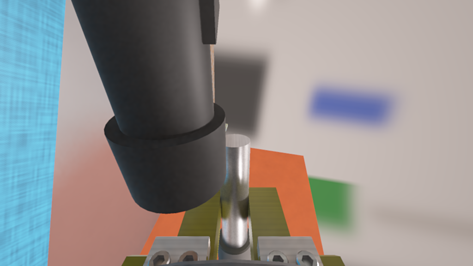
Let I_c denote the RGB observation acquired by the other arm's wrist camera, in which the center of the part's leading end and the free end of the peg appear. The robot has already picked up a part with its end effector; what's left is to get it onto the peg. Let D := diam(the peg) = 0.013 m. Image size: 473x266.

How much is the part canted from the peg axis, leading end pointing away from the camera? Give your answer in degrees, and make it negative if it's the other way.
9

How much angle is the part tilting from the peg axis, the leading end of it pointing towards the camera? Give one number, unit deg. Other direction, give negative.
-9

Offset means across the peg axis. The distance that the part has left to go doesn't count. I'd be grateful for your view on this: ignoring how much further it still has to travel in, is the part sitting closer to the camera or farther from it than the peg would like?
closer

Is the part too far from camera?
No
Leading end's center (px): [181, 173]
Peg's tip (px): [234, 140]
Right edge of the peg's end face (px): [250, 139]
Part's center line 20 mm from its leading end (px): [165, 94]
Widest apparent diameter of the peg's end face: 32 px
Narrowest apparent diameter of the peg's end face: 13 px
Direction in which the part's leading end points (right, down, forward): [-0.01, 0.86, 0.51]
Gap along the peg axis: 3.5 mm
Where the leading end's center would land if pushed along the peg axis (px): [183, 185]
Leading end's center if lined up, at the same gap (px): [234, 131]
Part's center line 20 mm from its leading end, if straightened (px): [169, 90]
